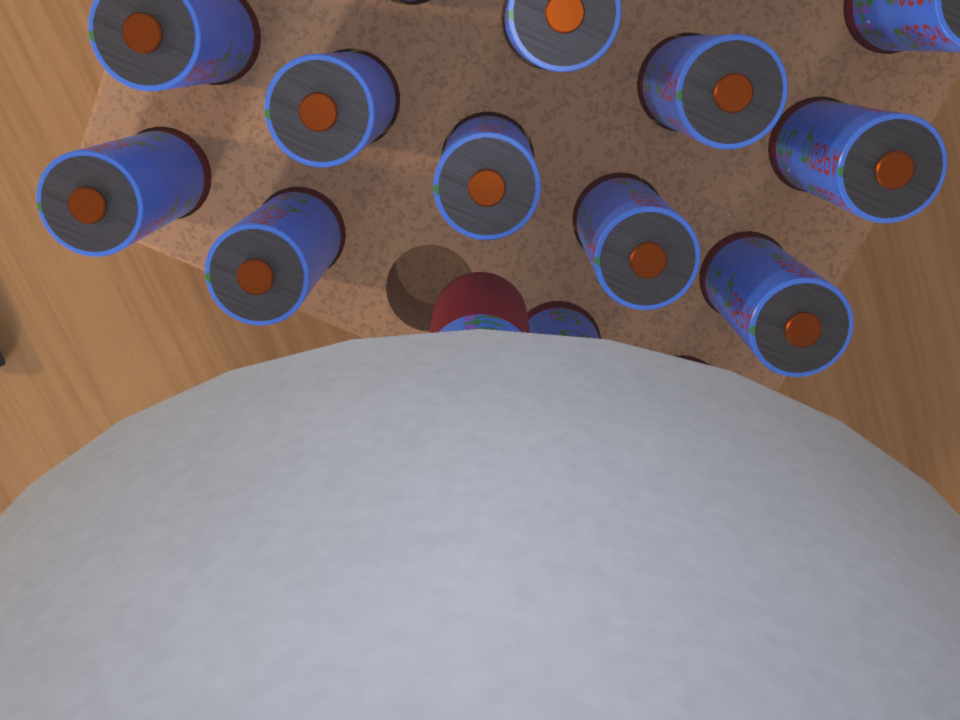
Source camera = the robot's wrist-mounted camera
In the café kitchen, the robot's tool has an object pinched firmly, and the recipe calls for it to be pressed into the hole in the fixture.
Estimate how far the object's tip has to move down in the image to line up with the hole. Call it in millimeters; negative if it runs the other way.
+0.7

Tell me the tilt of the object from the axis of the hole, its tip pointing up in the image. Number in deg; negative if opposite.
+2

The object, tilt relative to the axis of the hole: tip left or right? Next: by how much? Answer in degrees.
1° left

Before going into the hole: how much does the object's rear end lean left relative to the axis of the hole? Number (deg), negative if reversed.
-1
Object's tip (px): (479, 317)
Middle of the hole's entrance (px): (430, 288)
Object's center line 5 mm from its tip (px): (479, 325)
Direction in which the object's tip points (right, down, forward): [0.00, -0.34, 0.94]

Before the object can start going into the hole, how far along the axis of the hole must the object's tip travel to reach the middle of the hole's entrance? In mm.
Hard to tell when looking along the axis: about 22 to 44 mm. A look from the side would settle it.
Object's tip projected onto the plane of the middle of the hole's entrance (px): (481, 286)
